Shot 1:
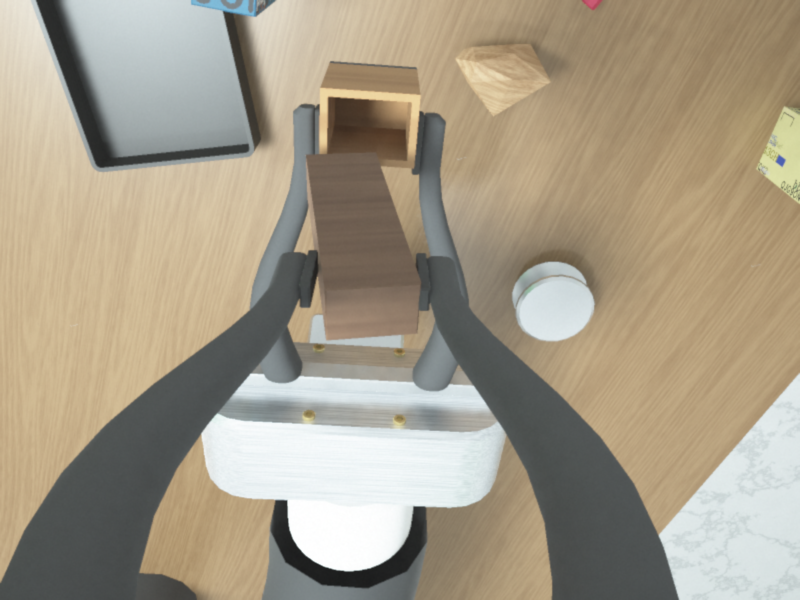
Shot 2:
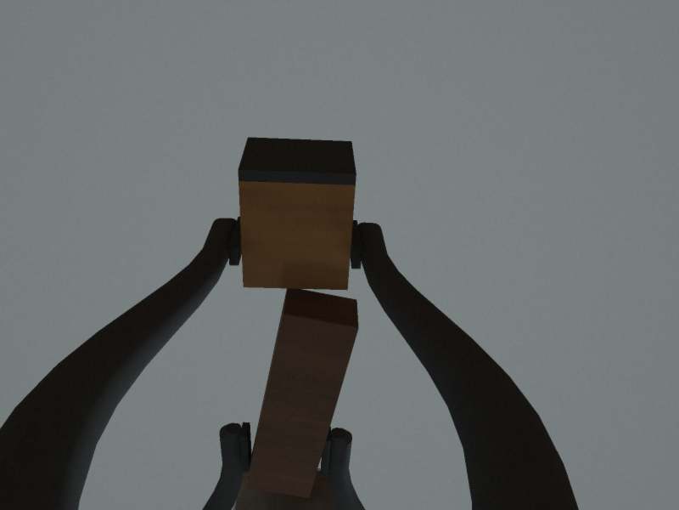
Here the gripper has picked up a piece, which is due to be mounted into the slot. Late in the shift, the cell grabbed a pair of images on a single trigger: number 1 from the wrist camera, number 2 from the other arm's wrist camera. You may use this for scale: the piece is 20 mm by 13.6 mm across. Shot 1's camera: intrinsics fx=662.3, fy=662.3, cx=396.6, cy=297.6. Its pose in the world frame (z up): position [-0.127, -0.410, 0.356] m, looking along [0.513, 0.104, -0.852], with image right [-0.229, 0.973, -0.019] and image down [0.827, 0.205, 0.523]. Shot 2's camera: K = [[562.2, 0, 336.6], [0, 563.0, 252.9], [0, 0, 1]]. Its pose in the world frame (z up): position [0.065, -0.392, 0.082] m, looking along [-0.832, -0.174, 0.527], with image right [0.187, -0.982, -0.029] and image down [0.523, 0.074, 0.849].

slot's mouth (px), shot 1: (368, 129)
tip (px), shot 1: (341, 174)
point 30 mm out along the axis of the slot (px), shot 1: (364, 166)
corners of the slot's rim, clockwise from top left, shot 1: (327, 96), (412, 102), (407, 161), (326, 155)
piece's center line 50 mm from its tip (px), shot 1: (363, 269)
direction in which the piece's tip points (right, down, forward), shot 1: [-0.17, -0.58, 0.79]
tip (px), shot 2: (322, 305)
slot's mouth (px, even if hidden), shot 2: (296, 266)
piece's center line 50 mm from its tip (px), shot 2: (288, 439)
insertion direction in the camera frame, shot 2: [0.05, -0.85, -0.53]
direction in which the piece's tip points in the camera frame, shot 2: [0.22, -0.87, -0.45]
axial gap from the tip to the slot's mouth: 4.0 mm
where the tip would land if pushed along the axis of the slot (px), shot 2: (322, 293)
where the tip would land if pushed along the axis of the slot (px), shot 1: (342, 169)
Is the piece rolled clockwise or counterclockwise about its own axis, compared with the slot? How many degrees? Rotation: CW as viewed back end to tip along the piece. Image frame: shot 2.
counterclockwise, 2°
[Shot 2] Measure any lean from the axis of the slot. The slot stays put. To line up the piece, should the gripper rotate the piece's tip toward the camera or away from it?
Rotate the tip 4° toward the camera.
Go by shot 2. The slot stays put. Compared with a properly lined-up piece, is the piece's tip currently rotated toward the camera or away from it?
The tip is rotated 4° away from the camera.
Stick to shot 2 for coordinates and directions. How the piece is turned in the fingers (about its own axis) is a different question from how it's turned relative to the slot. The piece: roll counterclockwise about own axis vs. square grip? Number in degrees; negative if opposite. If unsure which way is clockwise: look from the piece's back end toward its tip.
0
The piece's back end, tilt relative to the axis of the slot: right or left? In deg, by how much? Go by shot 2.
left, 10°
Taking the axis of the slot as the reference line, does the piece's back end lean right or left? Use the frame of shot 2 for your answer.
left
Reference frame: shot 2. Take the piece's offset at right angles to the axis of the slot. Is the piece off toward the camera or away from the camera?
toward the camera
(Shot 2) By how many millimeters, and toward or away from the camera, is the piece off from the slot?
12.6 mm toward the camera.
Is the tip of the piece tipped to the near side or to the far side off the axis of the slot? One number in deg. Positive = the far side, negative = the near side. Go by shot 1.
-3
